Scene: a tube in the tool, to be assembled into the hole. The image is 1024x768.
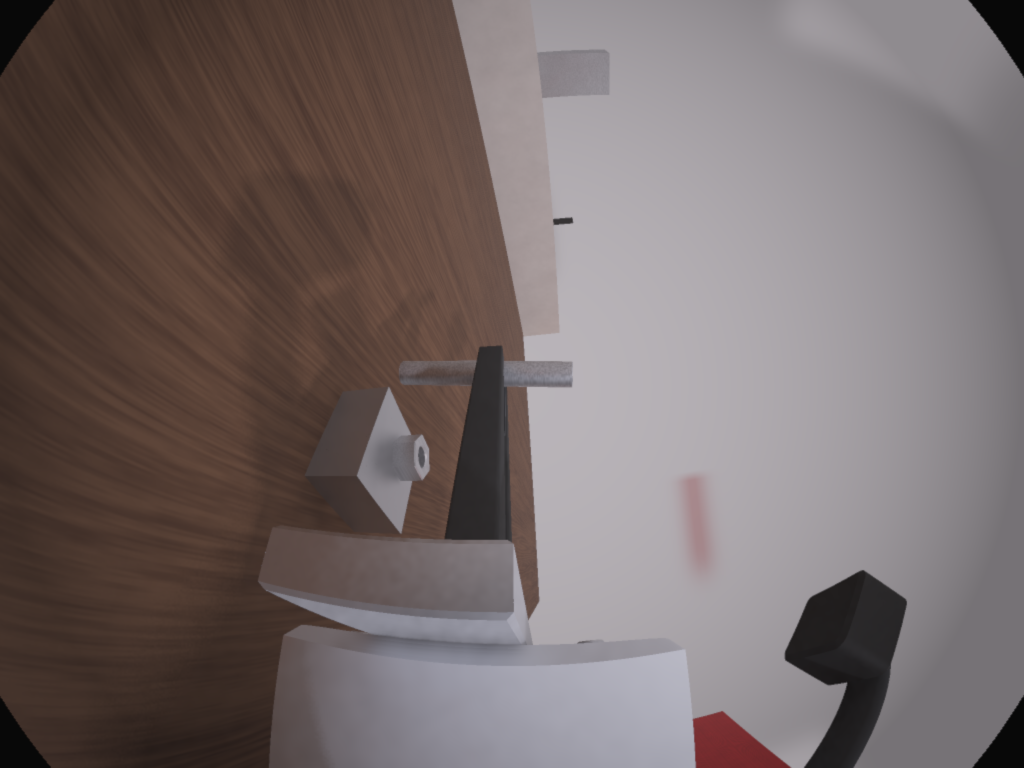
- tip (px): [404, 372]
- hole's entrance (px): [422, 457]
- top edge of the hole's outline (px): [421, 446]
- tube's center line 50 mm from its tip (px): [541, 374]
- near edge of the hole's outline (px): [418, 458]
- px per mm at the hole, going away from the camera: 0.9
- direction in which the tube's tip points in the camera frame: [-0.98, -0.02, 0.17]
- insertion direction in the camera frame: [-0.99, 0.10, 0.10]
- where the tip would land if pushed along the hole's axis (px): [399, 373]
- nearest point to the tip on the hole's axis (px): [426, 456]

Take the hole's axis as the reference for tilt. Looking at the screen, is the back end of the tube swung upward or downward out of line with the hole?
downward

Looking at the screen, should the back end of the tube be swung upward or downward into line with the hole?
upward

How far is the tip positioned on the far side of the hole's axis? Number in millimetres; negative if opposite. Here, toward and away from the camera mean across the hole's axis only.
-17

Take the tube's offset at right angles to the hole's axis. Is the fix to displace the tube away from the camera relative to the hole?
Yes

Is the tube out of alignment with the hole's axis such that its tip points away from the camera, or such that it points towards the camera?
away

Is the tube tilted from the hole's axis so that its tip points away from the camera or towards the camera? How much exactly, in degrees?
away, 4°
